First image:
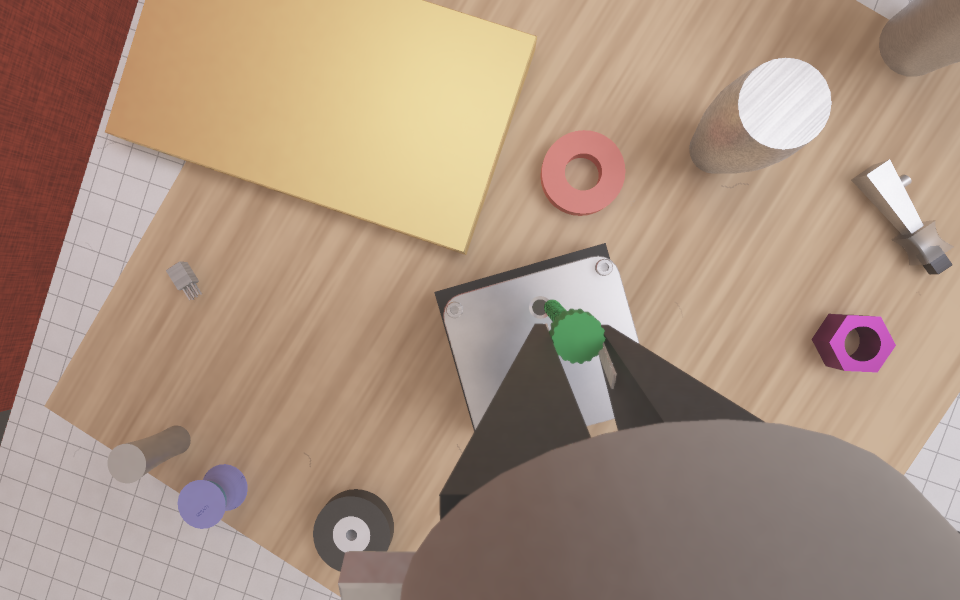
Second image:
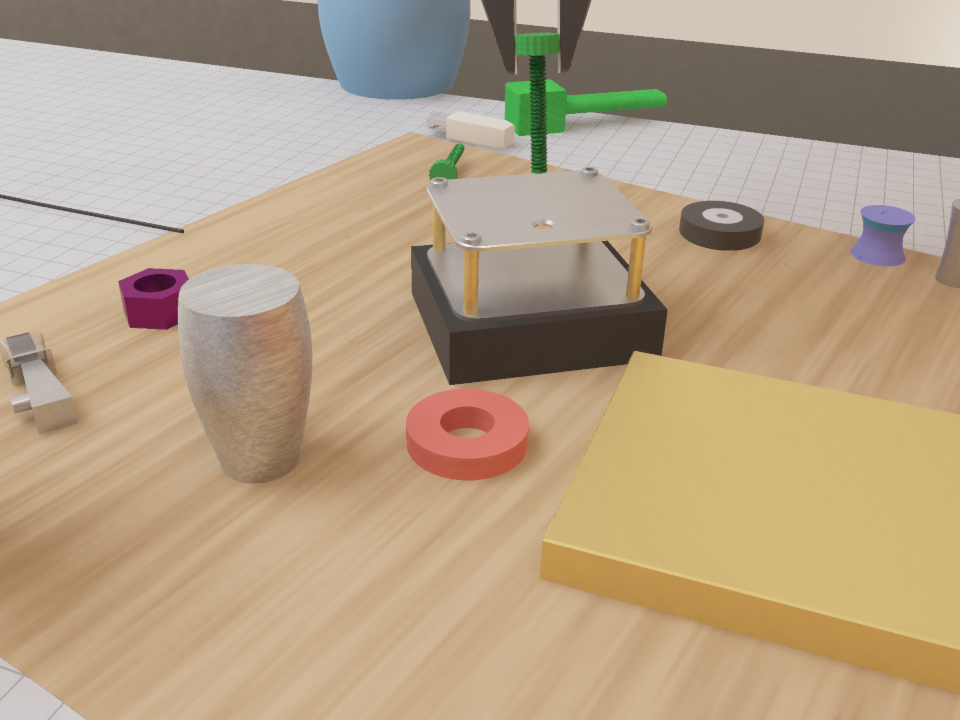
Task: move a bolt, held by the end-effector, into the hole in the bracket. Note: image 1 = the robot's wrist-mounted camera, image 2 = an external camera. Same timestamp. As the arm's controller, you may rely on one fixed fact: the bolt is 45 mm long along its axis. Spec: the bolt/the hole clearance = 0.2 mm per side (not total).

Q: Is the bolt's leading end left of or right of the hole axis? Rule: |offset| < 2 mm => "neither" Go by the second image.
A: Left
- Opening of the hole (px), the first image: (540, 307)
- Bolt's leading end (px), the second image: (539, 172)
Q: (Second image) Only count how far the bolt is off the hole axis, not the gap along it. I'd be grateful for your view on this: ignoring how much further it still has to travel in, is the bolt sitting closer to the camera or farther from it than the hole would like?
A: closer
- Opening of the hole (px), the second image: (543, 224)
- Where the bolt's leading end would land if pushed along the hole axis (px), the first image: (546, 305)
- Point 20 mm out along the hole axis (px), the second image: (546, 170)
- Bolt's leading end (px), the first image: (551, 307)
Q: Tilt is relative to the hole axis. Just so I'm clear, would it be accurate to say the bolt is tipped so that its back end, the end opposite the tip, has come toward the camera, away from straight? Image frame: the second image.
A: No
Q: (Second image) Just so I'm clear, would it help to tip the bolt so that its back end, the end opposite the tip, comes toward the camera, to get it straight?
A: Yes
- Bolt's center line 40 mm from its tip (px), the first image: (574, 334)
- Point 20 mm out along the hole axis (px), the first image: (544, 309)
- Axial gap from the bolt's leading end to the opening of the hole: 19.6 mm
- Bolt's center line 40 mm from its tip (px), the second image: (537, 50)
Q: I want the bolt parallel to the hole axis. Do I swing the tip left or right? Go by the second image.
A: Left
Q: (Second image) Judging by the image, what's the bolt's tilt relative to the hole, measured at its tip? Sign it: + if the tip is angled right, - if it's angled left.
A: 4°
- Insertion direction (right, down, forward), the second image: [-0.02, 0.86, 0.51]
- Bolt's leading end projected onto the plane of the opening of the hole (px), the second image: (536, 225)
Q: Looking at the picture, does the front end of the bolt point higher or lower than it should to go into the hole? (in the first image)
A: higher
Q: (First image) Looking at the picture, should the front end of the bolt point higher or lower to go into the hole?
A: lower
